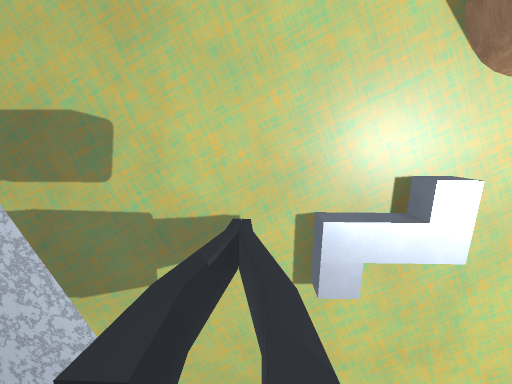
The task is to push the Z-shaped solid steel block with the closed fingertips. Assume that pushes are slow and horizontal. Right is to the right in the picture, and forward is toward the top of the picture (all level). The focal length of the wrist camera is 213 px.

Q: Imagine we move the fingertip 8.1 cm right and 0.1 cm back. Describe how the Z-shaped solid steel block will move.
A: It slides along with almost no turn.

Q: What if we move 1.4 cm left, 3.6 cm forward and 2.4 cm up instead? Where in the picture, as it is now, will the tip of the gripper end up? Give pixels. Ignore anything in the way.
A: (209, 189)

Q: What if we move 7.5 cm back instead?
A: (243, 331)
